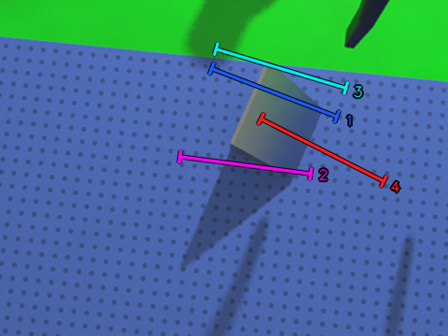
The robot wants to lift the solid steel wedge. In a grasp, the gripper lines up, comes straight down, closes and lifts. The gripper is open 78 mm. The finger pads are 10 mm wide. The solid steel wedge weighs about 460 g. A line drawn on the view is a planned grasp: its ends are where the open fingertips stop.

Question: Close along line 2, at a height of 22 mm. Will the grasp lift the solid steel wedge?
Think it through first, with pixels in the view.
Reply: Open fingertips: [179, 156] and [310, 173]
Way in: clear.
The fingers overlap it by 12 mm from their tips.
They meet a corner or a slope.
That's too steep for friction to hold.
Answer: No.
